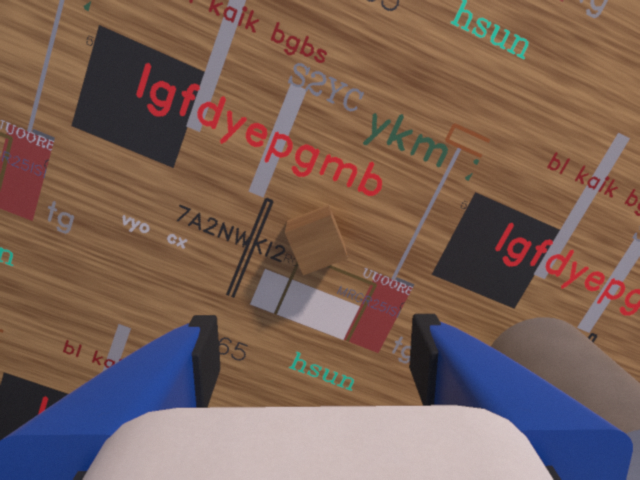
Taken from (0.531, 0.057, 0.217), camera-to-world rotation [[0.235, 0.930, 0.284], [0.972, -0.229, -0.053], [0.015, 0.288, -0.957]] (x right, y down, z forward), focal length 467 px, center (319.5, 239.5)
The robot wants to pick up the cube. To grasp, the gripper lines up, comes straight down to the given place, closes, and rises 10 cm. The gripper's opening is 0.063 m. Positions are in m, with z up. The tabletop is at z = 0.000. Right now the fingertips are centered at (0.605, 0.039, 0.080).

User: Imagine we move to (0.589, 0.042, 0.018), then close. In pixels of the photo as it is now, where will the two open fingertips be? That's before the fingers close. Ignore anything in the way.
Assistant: (240, 241) and (381, 240)

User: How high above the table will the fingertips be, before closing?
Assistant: 0.018 m

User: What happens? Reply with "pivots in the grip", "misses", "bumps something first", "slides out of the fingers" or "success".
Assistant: success
